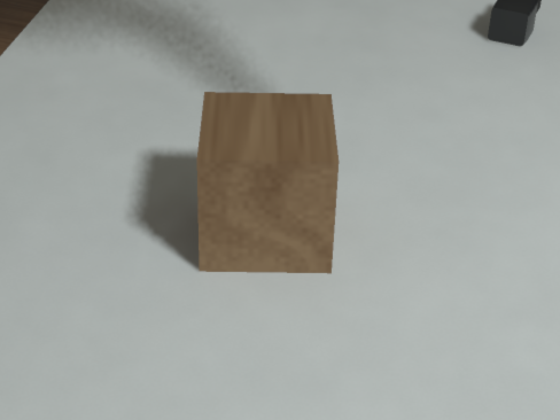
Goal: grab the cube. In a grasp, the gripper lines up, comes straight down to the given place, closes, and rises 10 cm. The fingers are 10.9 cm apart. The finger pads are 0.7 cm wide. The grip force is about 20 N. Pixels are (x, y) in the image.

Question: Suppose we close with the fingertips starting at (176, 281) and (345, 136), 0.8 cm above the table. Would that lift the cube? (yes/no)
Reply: yes
